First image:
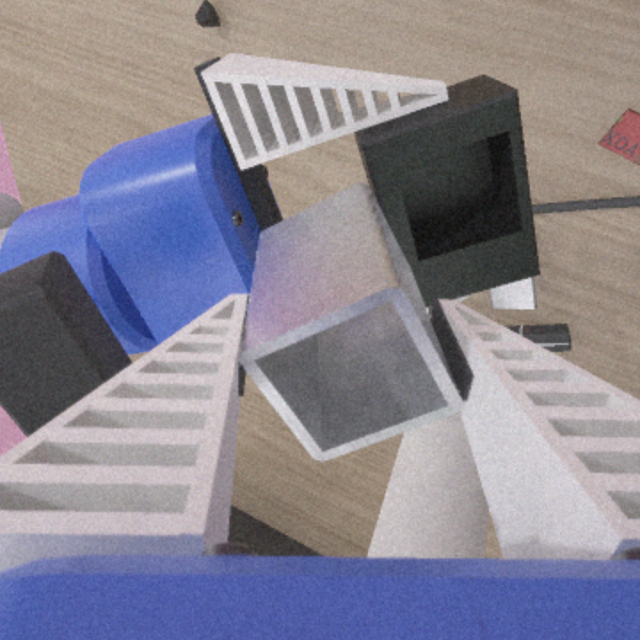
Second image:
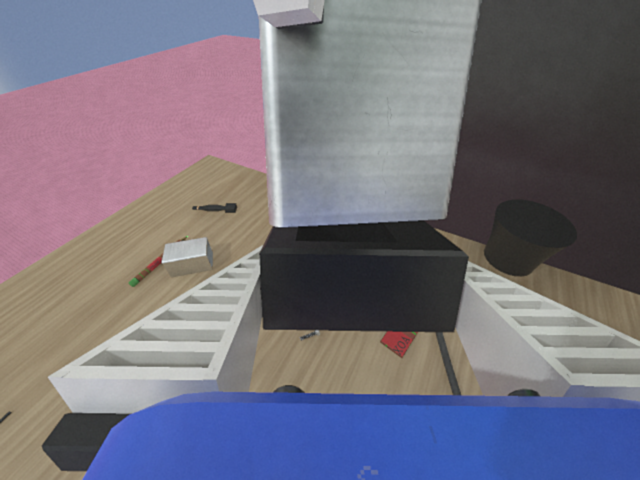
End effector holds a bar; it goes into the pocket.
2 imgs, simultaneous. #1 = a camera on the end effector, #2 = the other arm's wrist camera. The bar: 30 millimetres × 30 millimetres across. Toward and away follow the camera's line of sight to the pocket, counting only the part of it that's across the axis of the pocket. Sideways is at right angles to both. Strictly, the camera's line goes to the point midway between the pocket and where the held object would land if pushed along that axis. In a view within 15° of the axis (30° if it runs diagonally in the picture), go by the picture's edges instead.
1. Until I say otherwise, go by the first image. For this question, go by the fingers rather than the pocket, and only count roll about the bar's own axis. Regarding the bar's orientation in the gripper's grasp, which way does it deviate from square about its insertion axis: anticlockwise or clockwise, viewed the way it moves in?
Anticlockwise

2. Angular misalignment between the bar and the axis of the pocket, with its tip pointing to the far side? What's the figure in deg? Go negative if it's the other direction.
1

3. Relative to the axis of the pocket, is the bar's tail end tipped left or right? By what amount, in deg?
Left, 1°

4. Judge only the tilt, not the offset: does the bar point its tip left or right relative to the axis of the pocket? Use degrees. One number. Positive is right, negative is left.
1

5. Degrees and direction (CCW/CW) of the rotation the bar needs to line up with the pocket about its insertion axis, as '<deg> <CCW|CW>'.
10 CW

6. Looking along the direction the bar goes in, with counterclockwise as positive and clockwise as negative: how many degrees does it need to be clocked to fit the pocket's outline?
-10°

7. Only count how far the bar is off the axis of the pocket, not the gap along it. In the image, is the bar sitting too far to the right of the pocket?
No
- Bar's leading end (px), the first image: (336, 255)
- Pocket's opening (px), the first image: (460, 200)
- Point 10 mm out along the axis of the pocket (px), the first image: (472, 214)
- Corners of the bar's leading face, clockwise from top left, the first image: (256, 233), (365, 179), (414, 275), (312, 320)
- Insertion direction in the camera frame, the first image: [-0.01, -0.48, 0.88]
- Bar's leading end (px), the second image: (341, 200)
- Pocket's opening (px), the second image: (342, 226)
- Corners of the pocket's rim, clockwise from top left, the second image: (300, 214), (377, 215), (398, 242), (295, 241)
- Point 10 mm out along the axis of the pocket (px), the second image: (343, 198)
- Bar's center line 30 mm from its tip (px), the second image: (347, 30)
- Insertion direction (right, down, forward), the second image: [-0.02, 0.95, 0.30]
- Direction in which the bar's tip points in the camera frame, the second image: [-0.01, 0.95, 0.32]
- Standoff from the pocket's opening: 17.1 mm
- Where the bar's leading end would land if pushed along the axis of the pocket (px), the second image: (338, 274)
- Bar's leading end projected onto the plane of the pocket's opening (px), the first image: (331, 226)
